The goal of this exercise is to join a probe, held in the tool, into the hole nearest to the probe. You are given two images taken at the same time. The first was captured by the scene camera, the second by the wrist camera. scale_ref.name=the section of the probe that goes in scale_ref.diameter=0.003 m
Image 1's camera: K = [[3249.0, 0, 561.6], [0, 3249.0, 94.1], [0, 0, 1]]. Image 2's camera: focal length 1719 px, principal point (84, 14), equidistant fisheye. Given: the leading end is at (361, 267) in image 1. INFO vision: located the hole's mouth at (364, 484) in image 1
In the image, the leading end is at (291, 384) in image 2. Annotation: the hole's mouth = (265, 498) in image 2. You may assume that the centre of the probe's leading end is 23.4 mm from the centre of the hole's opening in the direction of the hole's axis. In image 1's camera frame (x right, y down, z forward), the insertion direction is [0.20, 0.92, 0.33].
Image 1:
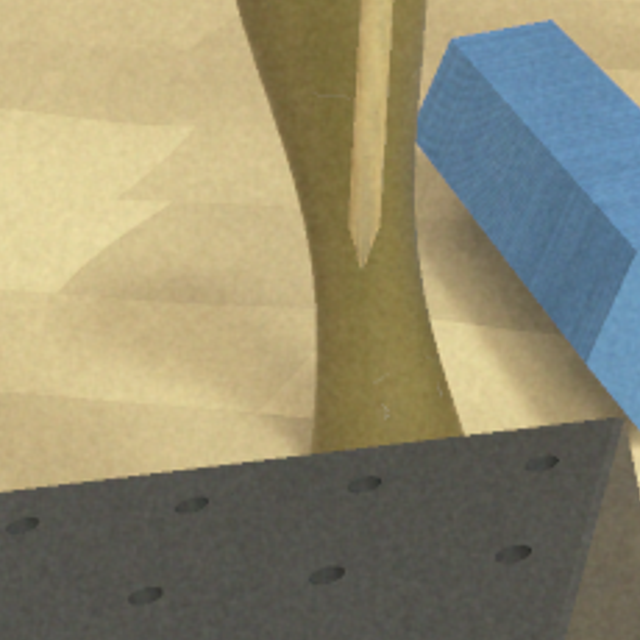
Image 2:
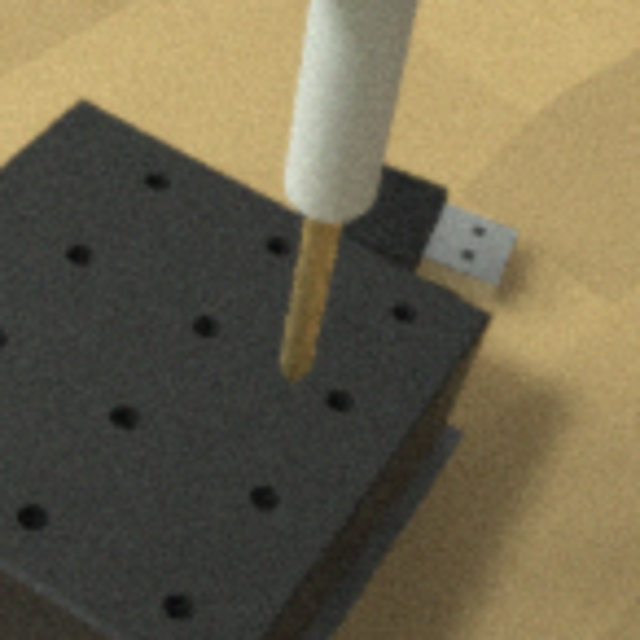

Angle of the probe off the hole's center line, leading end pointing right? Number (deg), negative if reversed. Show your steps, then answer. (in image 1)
Leading end at (361, 267)
20 mm back along its center line: (372, 75)
If it were straight, that would be at (315, 76)
The difference has a component of 55.4 px right
At about 10.53 px/mm, that's 55.4 / 10.53 = 5.3 mm
Its back end leans asin(5.3 / 20) = 15° that way, so its leading end points left
=> -15
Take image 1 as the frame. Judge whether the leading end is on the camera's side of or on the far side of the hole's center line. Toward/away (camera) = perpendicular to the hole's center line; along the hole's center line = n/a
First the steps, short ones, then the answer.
Image 1: leading end at (361, 267), hole at (364, 484)
Image 2: leading end at (291, 384), hole at (265, 498)
Let g be the gap along the axis, d the offset away from image 1's camera, and s the offset to the right in image 1
s ≈ 4.9 mm
In image 1 it looks 20.5 mm out along the axis: 0.91 g + 0.42 d = 20.5
In image 2 it looks -1.4 mm across the axis (right is positive): 1.0 d + 0.06 s = -1.4
Solving: g = 23.3 mm, d = -1.7 mm
=> Camera's side
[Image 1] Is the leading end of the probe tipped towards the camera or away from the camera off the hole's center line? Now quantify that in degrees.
Away, 4 degrees
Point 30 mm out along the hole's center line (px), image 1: (296, 211)
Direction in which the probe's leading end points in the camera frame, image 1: [-0.07, 0.93, 0.37]
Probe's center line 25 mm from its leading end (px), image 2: (319, 245)
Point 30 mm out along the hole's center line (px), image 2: (332, 309)
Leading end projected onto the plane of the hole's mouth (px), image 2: (241, 527)
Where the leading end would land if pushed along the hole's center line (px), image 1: (413, 479)
